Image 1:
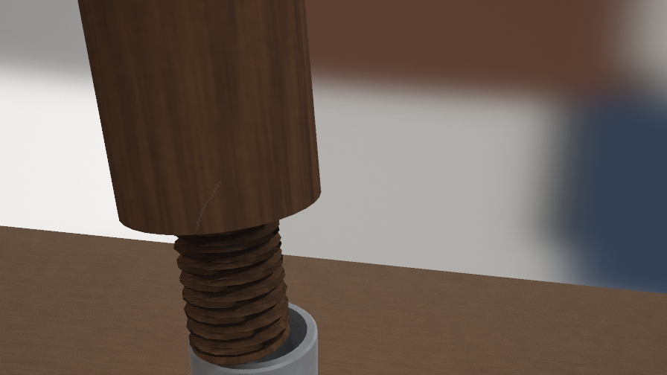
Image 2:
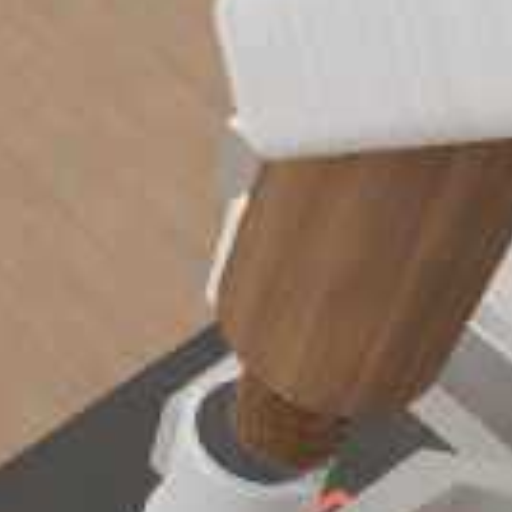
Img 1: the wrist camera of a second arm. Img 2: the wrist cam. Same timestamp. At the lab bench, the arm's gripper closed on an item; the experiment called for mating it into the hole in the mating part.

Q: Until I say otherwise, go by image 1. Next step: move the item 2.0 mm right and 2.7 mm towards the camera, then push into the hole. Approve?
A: Not yet. That move goes the wrong way. Swing the item's tail end 4 degrees right and 3 degrees towards the camera, pivoting on its tip. Shift the item 2.0 mm right and 2.7 mm away from the camera. Then slide it straight in.
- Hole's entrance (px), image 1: [253, 330]
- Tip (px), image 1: [241, 337]
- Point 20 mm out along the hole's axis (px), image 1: [248, 216]
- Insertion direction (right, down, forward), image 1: [0.00, 0.95, 0.31]
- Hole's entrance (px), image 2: [260, 429]
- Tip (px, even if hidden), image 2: [285, 422]
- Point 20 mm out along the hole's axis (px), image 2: [295, 328]
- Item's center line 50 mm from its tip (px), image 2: [402, 161]
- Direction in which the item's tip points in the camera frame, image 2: [-0.22, 0.63, 0.74]
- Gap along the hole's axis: 0.7 mm
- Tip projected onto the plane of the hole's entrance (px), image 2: [284, 426]
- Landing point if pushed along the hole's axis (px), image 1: [241, 341]

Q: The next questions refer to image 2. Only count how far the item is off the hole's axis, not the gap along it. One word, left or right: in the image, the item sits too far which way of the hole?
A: right
